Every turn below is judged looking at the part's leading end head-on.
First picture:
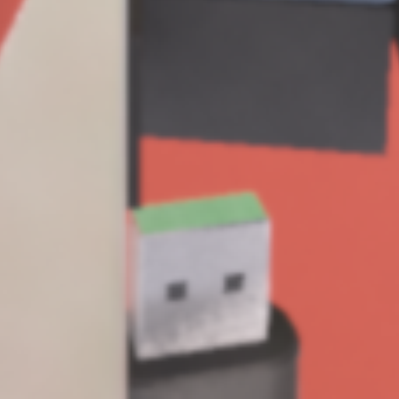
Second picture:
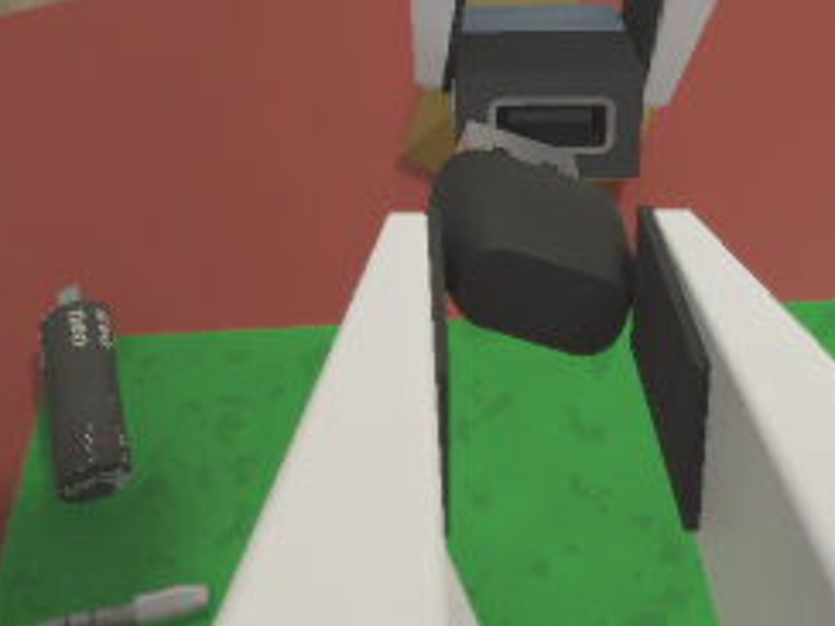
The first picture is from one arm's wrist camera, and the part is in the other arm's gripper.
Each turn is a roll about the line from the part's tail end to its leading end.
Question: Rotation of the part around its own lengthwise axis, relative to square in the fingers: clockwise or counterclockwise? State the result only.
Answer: Counterclockwise
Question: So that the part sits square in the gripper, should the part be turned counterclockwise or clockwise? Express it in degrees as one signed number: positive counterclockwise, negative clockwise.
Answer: -20
